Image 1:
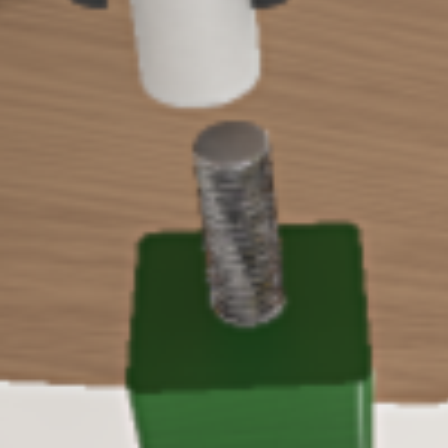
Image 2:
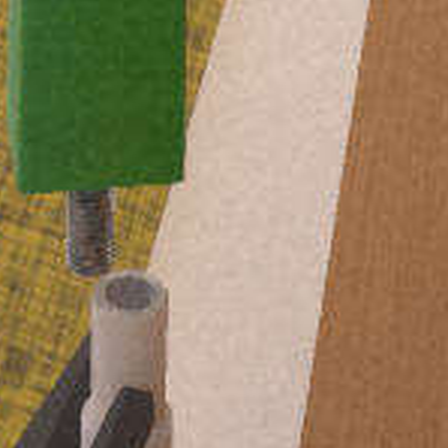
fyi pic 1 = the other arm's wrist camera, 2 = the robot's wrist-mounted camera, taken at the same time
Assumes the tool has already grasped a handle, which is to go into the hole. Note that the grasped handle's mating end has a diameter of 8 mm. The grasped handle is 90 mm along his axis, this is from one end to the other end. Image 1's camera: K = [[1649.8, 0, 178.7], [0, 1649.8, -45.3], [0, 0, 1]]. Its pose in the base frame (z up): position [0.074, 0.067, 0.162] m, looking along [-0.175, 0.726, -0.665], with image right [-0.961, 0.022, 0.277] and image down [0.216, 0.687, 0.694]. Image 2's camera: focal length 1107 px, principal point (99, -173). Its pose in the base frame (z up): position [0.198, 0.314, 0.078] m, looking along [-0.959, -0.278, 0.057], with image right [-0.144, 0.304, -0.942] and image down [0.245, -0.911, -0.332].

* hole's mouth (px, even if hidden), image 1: (201, 75)
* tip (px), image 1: (230, 141)
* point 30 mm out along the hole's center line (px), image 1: (227, 296)
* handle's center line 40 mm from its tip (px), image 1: (261, 427)
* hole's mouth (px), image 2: (130, 292)
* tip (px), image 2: (89, 263)
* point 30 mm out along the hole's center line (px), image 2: (134, 123)
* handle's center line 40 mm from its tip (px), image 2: (92, 33)
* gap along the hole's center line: 4 mm
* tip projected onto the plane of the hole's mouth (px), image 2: (89, 285)
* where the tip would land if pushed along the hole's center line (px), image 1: (227, 109)
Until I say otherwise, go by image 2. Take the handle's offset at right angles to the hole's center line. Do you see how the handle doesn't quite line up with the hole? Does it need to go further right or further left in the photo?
It needs to go further right.
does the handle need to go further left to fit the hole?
no
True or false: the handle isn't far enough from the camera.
False
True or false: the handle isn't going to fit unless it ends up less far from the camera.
True
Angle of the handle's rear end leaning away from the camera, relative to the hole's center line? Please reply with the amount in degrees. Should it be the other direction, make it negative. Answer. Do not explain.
0
